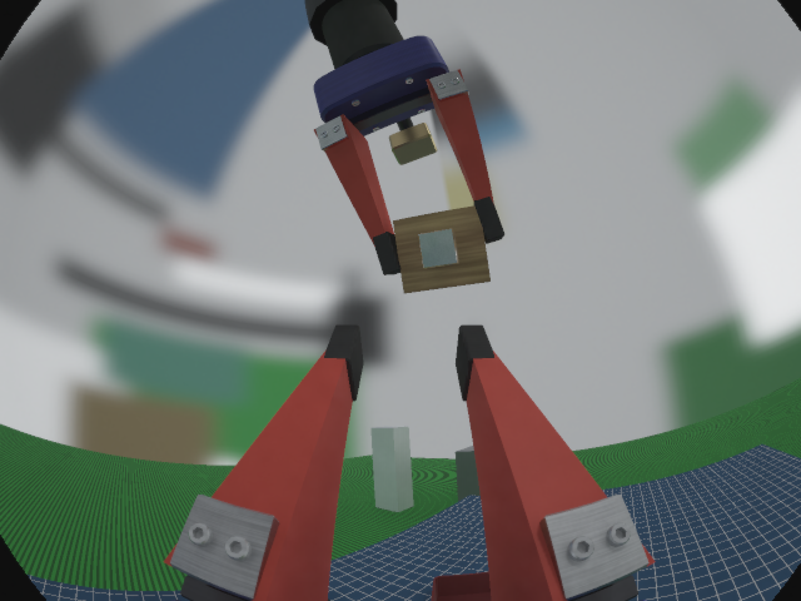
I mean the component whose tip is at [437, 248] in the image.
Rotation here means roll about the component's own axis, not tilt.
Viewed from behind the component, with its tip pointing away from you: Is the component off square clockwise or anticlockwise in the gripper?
anticlockwise
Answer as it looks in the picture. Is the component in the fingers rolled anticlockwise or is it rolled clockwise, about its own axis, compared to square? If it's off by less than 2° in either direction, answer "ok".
clockwise
